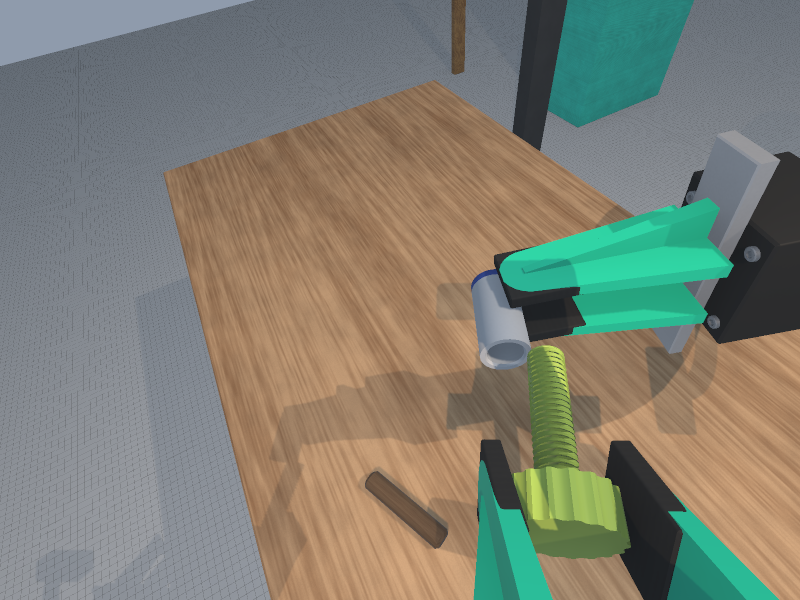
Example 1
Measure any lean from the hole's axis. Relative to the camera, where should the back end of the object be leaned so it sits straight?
Away from the camera
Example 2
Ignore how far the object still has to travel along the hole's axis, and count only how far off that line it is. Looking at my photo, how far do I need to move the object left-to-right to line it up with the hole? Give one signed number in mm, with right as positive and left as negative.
-12.6 mm
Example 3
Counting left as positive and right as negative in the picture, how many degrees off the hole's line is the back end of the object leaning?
7°
